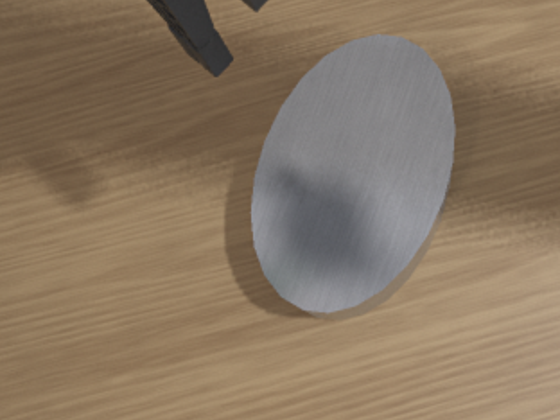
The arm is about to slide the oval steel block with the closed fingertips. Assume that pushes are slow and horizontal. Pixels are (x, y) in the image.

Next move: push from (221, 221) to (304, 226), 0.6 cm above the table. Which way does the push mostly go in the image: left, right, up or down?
right

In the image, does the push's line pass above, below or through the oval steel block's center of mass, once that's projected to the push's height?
Below it

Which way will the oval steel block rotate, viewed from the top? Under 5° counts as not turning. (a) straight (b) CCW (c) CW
b
